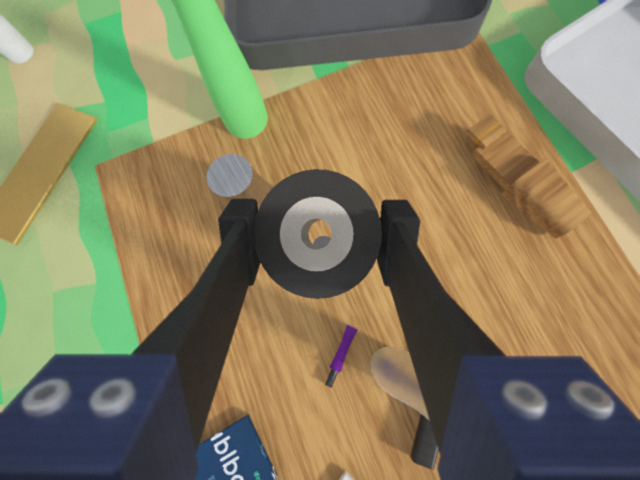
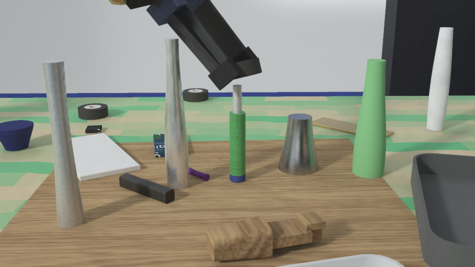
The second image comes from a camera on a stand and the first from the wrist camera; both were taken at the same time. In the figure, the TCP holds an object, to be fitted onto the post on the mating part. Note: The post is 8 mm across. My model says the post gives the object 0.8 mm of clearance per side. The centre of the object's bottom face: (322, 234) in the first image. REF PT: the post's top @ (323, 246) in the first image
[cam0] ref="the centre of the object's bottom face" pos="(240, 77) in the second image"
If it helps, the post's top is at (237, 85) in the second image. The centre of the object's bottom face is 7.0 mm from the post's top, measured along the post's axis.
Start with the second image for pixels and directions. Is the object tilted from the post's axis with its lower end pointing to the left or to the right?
Right
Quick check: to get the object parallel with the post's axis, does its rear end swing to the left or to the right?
Right
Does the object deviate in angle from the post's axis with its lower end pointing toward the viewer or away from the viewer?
Toward
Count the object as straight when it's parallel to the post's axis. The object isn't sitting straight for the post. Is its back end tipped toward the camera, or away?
Away
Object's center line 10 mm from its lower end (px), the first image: (317, 234)
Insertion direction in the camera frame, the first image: [0.06, 0.26, 0.96]
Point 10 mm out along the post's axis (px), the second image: (237, 74)
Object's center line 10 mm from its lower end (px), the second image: (237, 66)
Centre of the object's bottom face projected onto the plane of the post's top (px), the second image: (240, 85)
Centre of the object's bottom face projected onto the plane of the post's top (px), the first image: (323, 239)
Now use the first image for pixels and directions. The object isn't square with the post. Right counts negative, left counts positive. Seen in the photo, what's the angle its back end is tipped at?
5°
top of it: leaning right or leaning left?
left
